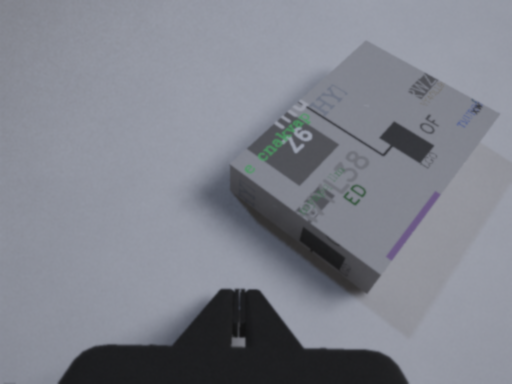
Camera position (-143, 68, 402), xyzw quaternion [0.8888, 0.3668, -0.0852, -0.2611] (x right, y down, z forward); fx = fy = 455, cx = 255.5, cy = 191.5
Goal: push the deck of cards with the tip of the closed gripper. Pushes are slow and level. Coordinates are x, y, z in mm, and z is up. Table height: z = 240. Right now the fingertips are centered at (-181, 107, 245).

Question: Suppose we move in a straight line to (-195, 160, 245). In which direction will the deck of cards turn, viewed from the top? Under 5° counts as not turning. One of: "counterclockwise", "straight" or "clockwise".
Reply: clockwise

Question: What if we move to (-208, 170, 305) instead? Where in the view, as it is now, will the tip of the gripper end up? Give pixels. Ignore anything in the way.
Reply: (321, 37)

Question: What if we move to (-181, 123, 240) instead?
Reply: (269, 271)
